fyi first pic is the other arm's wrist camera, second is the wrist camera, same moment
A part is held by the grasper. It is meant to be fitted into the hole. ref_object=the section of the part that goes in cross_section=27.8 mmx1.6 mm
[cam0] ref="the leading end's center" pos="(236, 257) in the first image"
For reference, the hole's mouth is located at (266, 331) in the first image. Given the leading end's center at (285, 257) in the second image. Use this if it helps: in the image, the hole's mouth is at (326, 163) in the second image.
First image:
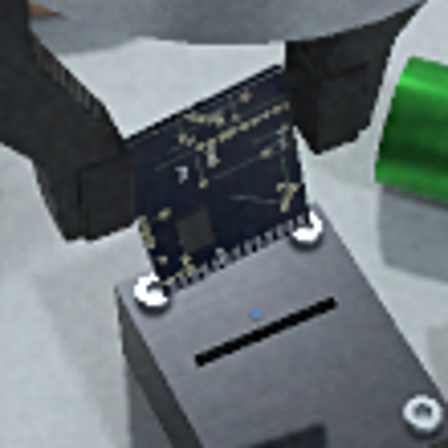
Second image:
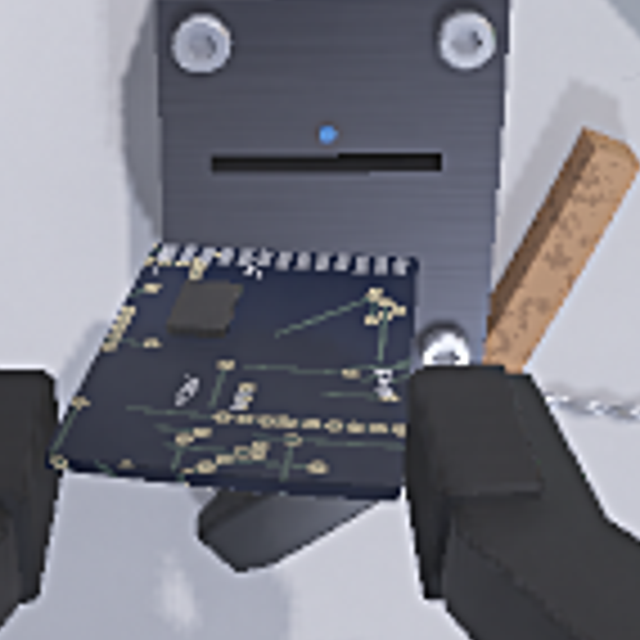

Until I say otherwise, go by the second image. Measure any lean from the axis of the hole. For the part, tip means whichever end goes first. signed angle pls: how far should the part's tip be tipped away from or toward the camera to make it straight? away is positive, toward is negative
-3.8°
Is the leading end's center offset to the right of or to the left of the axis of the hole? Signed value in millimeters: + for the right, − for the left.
-5.2
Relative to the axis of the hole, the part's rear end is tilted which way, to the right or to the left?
Left
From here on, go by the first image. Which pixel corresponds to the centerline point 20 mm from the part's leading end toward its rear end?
(218, 188)
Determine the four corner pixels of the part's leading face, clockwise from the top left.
(161, 291), (307, 217), (312, 224), (165, 298)
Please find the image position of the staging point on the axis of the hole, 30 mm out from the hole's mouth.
(269, 238)
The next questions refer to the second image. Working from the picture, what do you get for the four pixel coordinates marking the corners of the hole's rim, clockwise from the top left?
(210, 155), (441, 152), (440, 170), (210, 173)
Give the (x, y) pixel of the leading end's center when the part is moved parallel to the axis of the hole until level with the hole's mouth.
(283, 154)
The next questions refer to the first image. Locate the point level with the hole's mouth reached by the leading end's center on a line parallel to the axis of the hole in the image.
(237, 337)
